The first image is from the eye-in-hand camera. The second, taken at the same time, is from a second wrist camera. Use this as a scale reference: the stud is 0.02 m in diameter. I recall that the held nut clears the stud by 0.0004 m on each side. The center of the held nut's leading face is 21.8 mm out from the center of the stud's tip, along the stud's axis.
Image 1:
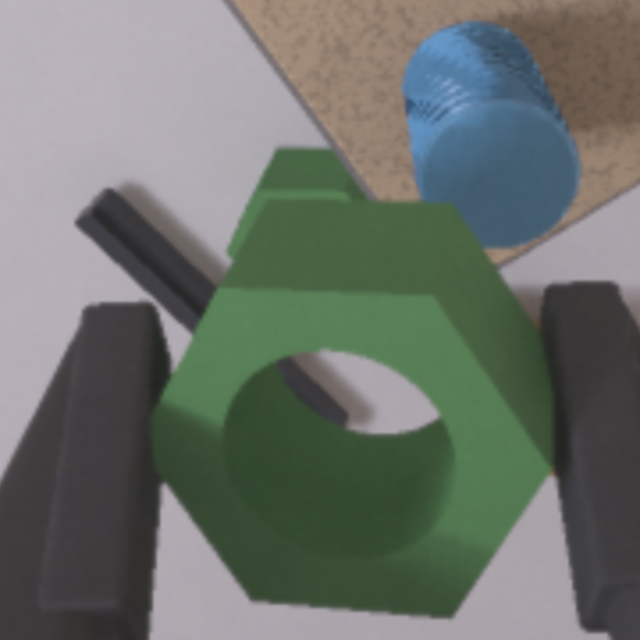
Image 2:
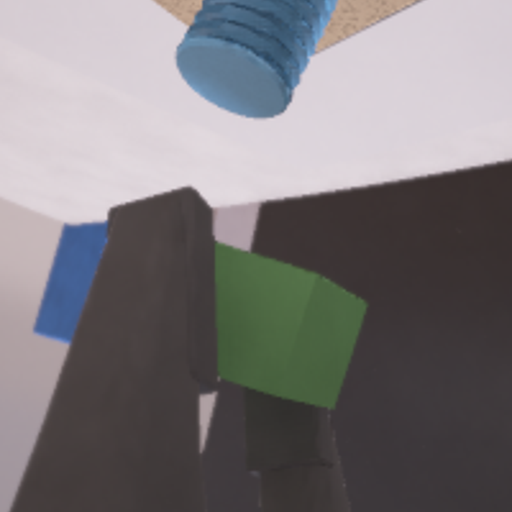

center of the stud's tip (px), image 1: [499, 178]
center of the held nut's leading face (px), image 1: [369, 344]
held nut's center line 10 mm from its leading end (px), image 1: [351, 406]
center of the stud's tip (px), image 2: [229, 83]
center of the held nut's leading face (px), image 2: [251, 266]
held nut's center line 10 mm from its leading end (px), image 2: [229, 328]
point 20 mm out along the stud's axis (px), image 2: [171, 194]
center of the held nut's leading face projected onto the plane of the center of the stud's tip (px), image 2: [304, 148]
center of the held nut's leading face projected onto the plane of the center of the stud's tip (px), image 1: [364, 237]

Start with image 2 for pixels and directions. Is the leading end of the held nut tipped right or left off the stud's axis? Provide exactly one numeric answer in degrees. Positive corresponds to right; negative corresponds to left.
-6

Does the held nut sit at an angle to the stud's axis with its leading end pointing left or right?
left

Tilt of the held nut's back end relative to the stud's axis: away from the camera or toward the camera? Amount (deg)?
9° away

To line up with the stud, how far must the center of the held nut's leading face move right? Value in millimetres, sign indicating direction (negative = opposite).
-15.2

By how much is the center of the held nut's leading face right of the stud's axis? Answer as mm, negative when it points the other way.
15.2

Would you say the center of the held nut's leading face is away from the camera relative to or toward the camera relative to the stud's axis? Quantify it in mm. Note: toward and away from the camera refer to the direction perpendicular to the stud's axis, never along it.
9.1 mm away

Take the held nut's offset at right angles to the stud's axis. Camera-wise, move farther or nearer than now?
Nearer

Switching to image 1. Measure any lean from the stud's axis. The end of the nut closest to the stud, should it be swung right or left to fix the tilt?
It should be swung left.

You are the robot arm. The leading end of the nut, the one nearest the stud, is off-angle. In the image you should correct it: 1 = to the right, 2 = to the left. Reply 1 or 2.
2
